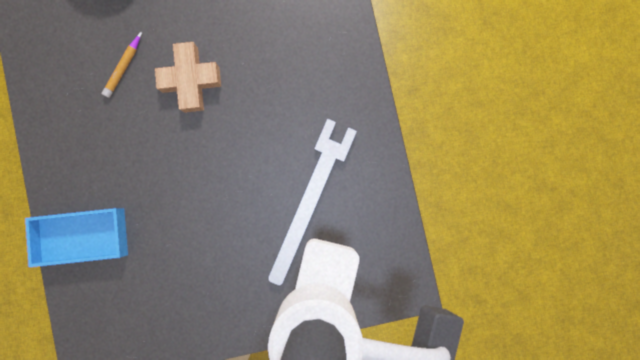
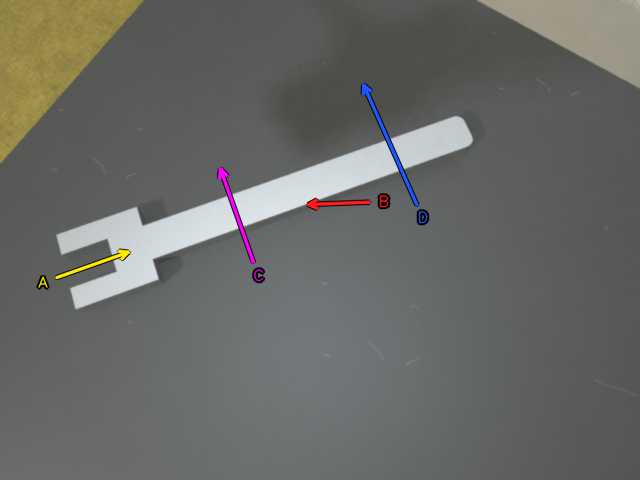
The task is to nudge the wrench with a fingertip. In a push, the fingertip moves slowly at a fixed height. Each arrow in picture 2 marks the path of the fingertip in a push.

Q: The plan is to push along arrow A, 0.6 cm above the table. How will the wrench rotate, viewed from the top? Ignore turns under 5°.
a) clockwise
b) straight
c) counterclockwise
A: b
